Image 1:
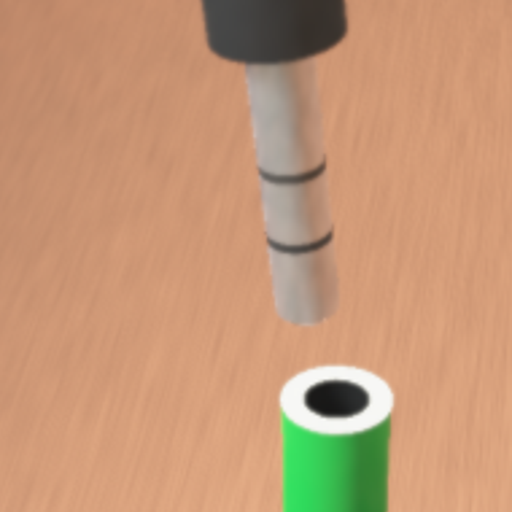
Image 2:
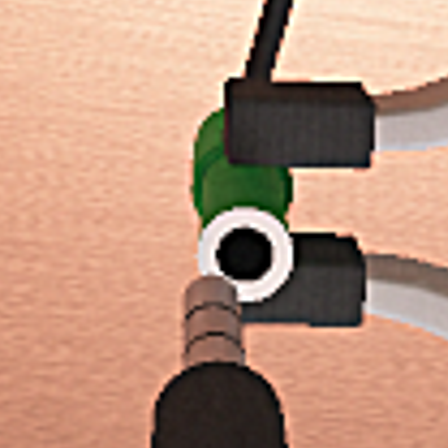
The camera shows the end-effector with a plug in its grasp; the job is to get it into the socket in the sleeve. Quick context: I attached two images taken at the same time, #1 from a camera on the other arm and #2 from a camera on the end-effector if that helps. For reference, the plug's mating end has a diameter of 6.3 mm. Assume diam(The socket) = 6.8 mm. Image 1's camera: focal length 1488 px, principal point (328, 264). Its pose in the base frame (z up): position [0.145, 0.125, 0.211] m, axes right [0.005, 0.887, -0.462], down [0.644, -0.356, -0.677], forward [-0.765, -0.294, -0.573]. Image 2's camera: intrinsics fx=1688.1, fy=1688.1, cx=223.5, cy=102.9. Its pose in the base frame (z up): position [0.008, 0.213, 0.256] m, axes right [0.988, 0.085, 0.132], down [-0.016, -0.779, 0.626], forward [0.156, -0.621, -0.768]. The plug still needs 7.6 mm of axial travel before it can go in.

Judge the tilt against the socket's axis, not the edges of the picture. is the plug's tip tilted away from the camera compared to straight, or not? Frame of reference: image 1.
yes
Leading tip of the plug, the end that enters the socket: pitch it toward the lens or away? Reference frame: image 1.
Toward the lens
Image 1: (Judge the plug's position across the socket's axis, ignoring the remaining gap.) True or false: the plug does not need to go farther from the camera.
True
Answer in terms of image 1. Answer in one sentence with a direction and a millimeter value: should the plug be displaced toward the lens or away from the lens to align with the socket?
It should be displaced 3.8 mm toward the lens.
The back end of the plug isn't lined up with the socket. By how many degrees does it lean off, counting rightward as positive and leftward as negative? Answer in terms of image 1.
-5°
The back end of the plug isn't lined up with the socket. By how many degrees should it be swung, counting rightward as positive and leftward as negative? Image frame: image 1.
+5°
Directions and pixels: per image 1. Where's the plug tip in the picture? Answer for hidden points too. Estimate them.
(308, 313)
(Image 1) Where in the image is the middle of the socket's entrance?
(336, 399)
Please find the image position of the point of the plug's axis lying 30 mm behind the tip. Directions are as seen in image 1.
(277, 33)
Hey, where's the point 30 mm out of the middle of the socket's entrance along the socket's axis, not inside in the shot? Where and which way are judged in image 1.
(340, 125)
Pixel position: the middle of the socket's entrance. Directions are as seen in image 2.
(244, 254)
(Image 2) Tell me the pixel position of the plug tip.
(210, 297)
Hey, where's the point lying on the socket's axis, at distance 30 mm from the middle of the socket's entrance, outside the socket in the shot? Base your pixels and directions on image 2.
(248, 339)
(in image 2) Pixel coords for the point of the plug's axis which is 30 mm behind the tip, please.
(217, 420)
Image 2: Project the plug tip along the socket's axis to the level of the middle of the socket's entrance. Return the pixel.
(211, 277)
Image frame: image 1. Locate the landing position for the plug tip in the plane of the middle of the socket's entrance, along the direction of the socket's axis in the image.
(308, 376)
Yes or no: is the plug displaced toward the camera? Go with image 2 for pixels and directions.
No
